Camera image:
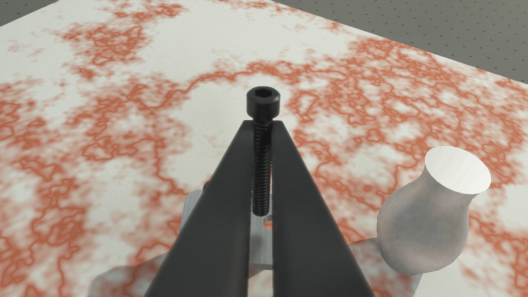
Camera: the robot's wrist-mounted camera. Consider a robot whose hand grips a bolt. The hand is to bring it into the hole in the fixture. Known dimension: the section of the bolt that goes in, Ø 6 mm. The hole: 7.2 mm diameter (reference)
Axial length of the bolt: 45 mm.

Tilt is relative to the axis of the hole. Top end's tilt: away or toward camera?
away

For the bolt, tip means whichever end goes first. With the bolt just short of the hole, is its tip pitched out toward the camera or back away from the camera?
Out toward the camera

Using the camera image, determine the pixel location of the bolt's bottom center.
[260, 210]

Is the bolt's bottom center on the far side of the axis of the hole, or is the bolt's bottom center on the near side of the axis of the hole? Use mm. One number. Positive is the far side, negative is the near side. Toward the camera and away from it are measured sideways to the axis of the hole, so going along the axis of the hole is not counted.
-2.5

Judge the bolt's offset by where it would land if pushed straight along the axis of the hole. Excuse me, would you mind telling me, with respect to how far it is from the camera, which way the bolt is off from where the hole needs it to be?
Too near the camera

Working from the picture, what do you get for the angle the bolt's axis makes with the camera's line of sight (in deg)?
44.2

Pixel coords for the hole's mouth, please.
[272, 222]

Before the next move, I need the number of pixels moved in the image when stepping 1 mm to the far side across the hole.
2.3

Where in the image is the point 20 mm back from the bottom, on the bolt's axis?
[261, 165]

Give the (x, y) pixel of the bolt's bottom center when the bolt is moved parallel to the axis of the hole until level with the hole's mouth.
[258, 226]

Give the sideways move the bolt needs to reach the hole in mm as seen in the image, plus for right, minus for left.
+4.8 mm

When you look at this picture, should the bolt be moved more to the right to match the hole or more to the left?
right

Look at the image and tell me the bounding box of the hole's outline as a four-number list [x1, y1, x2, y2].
[262, 214, 282, 231]

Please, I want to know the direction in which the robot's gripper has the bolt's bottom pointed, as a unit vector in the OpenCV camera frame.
[-0.02, 0.80, 0.60]

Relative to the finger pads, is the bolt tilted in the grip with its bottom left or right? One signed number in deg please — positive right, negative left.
-0.4

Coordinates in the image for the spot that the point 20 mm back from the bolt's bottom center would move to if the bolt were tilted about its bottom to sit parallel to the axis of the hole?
[266, 171]

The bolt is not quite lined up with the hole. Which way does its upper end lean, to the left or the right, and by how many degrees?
To the left, 4.8°

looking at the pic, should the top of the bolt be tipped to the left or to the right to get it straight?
right
